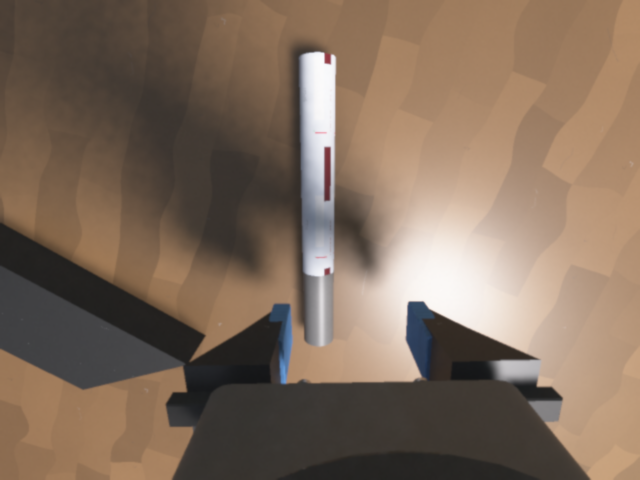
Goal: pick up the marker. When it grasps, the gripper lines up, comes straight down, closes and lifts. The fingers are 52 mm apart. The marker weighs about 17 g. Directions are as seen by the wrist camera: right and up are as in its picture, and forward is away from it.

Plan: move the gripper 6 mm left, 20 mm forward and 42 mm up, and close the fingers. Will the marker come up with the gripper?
Yes.

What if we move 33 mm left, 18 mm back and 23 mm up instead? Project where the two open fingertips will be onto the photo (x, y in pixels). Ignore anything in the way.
(206, 276) and (335, 274)

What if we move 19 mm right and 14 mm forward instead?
(332, 316) and (436, 314)

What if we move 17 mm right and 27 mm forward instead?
(327, 310) and (425, 309)

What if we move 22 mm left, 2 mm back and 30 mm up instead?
(241, 258) and (357, 256)
